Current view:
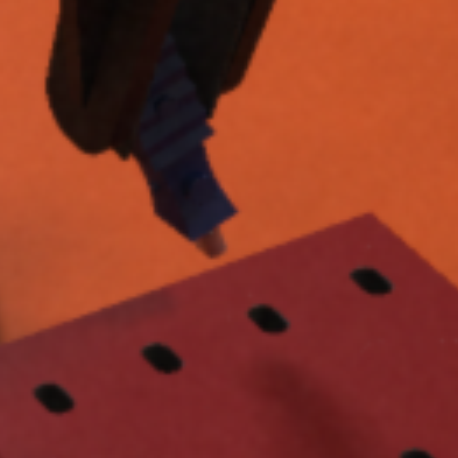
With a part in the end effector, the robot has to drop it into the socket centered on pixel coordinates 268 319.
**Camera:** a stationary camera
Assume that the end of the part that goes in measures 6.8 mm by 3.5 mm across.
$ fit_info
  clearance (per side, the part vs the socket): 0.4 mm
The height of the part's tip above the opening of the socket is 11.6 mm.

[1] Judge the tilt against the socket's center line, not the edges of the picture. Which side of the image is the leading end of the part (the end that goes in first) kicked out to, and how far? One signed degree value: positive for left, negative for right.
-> -21°
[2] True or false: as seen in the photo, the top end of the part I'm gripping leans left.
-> True
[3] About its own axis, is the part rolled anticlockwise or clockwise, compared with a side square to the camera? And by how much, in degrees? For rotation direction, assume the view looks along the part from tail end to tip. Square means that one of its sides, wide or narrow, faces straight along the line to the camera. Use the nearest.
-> Unclear from this view: probably between 0° and 31° anticlockwise. A closer look or another angle would help.
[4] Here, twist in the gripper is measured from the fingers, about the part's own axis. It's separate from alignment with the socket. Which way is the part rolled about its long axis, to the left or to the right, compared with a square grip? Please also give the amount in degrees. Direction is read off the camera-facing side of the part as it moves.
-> Unclear from this view: somewhere between 26° left and 5° right. A closer look or another angle would help.
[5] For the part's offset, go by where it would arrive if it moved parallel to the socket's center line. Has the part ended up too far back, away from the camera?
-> Yes
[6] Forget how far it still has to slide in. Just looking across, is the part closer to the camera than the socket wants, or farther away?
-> farther away
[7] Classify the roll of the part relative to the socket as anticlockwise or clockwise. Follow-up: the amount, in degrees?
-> Hard to tell from this view: probably between 27° clockwise and 4° anticlockwise. I'd look again from closer, or from another side.
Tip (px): [212, 247]
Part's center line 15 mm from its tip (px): [176, 168]
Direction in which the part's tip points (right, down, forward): [0.39, 0.73, 0.56]
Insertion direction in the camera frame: [0.04, 0.77, 0.63]
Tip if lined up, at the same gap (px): [268, 256]
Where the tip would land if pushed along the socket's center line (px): [212, 309]
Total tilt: 21°
